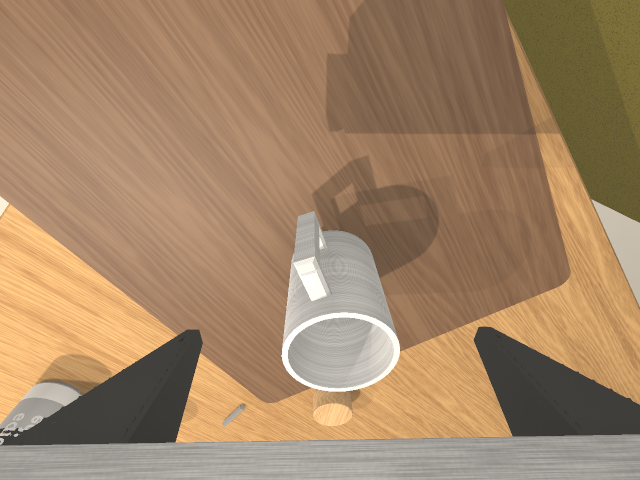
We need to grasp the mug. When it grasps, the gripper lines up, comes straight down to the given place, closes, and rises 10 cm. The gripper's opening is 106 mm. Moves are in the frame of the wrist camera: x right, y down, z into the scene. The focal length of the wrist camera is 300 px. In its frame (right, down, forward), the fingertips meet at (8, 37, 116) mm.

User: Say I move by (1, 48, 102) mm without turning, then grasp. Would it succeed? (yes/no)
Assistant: no

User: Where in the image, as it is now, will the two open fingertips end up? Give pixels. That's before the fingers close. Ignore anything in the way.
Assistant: (258, 357) and (405, 355)

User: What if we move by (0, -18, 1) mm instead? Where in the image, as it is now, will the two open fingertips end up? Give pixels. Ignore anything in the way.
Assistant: (202, 289) and (474, 287)

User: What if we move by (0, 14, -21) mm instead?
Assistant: (173, 404) and (510, 399)

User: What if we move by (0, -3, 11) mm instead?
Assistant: (211, 320) and (462, 318)

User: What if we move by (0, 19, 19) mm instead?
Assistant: (217, 366) and (454, 363)

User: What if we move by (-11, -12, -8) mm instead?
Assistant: (162, 310) and (457, 307)

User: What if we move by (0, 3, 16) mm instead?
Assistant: (215, 330) and (456, 328)

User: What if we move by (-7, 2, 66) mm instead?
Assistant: (232, 304) and (407, 302)

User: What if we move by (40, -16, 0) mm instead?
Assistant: (306, 294) and (579, 292)
